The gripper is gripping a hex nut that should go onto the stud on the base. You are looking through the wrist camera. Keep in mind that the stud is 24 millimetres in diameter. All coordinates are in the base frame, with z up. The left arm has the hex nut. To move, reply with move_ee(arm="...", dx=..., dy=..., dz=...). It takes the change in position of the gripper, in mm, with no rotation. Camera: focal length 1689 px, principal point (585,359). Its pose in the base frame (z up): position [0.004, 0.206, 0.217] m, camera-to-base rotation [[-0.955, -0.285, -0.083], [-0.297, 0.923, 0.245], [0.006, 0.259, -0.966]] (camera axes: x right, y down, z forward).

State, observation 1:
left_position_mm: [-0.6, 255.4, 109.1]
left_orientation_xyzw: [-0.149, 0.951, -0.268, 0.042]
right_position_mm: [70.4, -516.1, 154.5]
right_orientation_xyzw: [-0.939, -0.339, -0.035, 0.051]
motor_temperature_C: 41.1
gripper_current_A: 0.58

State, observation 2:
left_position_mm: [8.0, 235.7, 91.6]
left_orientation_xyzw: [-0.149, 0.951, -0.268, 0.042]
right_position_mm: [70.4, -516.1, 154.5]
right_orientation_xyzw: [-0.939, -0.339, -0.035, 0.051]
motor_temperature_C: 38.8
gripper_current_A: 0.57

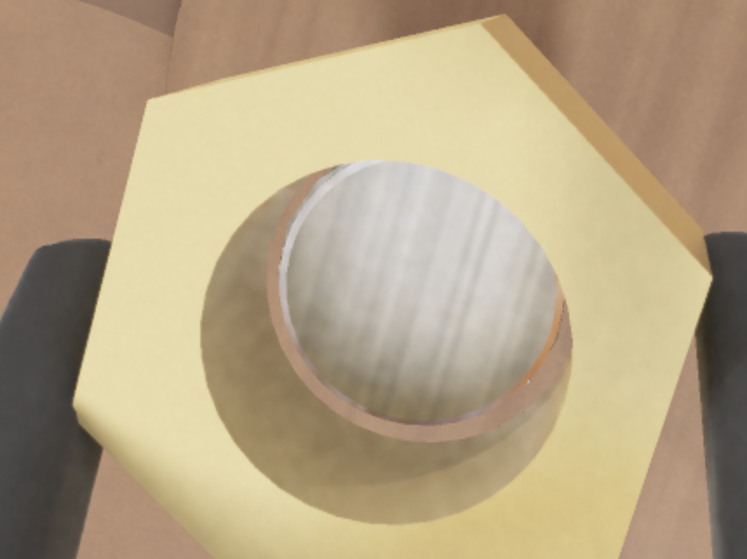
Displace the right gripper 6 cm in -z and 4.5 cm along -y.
move_ee(arm="right", dx=0.0, dy=-45.0, dz=-60.0)
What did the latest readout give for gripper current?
0.57 A
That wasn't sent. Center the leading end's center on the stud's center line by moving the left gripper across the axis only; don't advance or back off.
move_ee(arm="left", dx=0.3, dy=1.0, dz=0.0)
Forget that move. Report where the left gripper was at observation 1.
[-0.6, 255.4, 109.1]
